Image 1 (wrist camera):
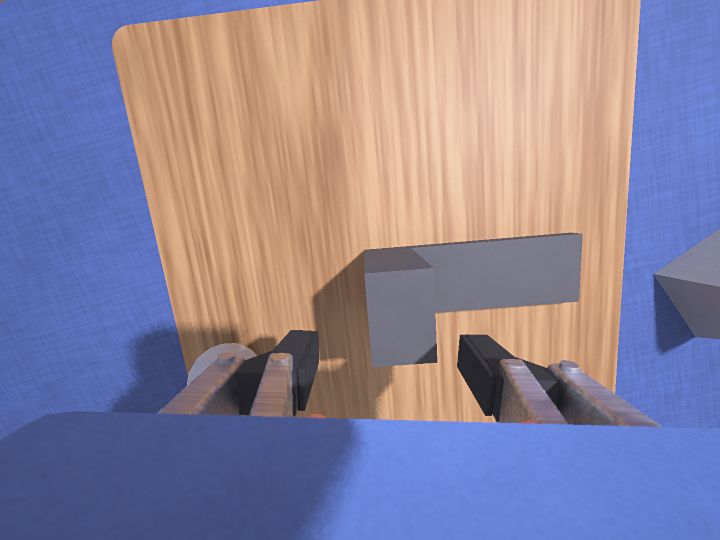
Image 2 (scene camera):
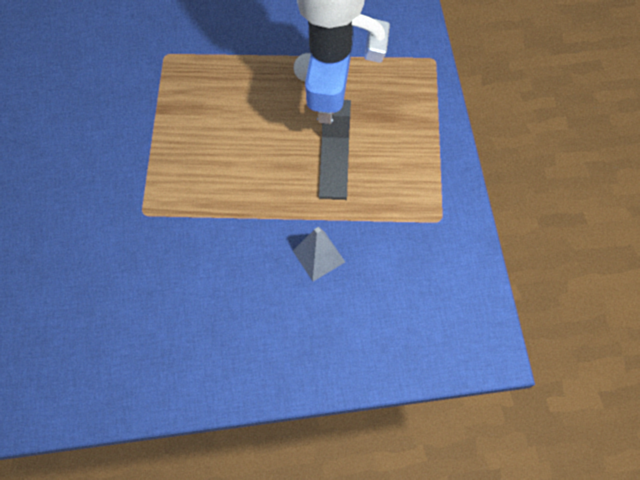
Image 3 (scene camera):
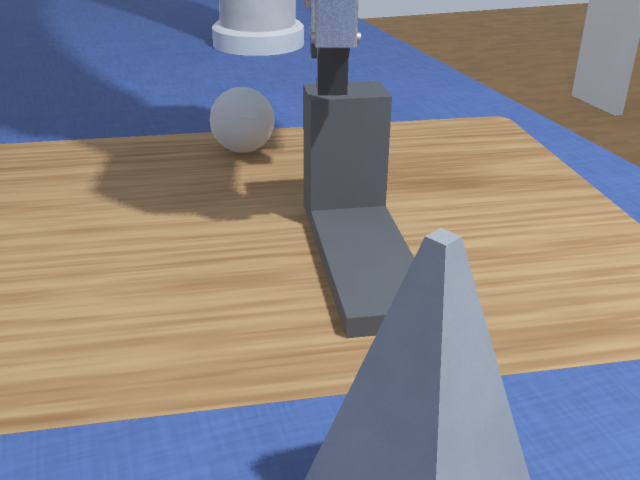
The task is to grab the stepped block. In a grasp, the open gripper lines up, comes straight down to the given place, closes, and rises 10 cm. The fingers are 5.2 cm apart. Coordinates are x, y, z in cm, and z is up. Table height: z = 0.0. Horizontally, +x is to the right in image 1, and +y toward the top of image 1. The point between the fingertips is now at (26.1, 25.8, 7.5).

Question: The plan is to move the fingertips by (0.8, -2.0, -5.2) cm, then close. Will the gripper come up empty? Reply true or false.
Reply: true
